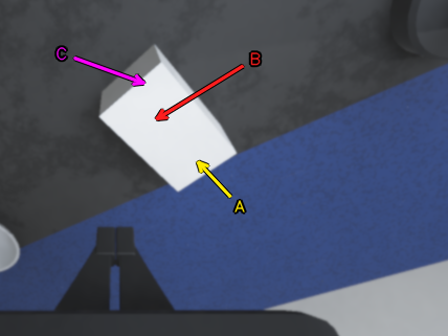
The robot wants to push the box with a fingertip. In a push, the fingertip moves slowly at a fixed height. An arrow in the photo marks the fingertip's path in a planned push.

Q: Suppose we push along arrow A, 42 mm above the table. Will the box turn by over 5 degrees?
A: No.
